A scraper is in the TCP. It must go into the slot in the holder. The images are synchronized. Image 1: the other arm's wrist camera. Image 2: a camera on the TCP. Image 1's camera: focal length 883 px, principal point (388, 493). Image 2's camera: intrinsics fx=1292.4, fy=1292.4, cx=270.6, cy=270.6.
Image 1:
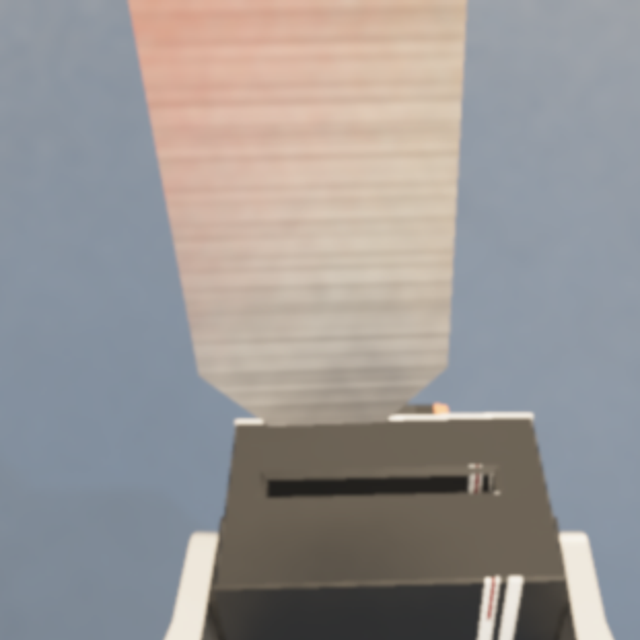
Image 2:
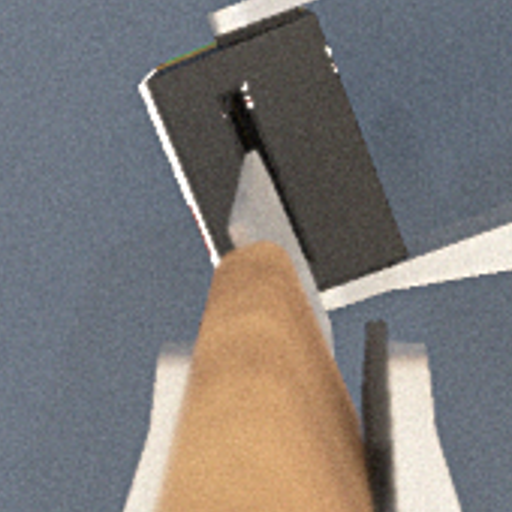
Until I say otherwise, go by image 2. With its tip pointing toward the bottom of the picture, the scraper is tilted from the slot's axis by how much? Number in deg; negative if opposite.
-1
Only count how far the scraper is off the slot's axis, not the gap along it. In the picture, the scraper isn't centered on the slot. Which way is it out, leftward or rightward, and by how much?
Rightward, 3.1 mm
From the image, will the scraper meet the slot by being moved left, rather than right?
Yes
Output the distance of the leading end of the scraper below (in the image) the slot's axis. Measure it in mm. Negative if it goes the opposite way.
+5.5
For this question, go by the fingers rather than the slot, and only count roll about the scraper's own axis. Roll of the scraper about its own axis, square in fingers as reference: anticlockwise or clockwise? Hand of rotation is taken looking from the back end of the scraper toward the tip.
anticlockwise
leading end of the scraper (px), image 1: (327, 421)
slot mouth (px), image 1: (380, 481)
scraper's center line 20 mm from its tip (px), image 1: (317, 272)
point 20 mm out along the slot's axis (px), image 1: (379, 357)
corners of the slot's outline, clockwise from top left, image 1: (267, 475), (493, 469), (495, 487), (265, 493)
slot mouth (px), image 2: (267, 181)
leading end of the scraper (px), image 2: (289, 229)
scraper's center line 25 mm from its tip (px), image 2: (288, 268)
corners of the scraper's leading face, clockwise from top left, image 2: (268, 188), (273, 186), (309, 269), (304, 271)
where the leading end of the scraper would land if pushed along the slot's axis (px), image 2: (286, 216)
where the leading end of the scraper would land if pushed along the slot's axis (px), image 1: (332, 486)
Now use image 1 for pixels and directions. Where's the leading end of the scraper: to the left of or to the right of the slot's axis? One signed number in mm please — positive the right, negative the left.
-6.3
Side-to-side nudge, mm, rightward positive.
6.3 mm
